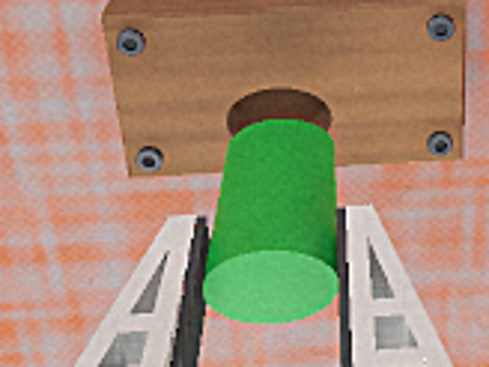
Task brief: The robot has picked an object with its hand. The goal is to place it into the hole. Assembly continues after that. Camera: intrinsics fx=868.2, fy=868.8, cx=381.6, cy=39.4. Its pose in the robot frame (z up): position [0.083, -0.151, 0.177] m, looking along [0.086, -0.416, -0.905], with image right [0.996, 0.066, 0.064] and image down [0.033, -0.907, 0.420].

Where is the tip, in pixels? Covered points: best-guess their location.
(281, 151)

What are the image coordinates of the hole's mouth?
(279, 120)

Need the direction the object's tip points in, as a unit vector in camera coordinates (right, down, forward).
[-0.06, -0.42, 0.91]

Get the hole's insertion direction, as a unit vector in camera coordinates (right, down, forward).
[-0.06, -0.42, 0.91]

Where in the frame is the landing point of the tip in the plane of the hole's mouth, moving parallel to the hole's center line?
(283, 118)

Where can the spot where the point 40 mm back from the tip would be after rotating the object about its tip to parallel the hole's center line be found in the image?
(271, 287)

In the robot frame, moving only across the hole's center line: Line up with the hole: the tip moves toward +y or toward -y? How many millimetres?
0 mm

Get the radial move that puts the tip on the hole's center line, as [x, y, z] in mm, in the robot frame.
[-0.9, -0.4, 0.0]

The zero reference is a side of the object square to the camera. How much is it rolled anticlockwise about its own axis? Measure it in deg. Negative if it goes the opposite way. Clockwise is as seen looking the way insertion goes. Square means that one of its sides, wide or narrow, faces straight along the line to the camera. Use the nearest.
+7.7

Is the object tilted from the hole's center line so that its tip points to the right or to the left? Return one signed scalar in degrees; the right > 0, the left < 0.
0.0

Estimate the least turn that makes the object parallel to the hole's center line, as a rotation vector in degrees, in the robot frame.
[0, 0, 0]

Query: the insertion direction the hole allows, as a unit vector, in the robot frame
[0.00, 0.00, -1.00]
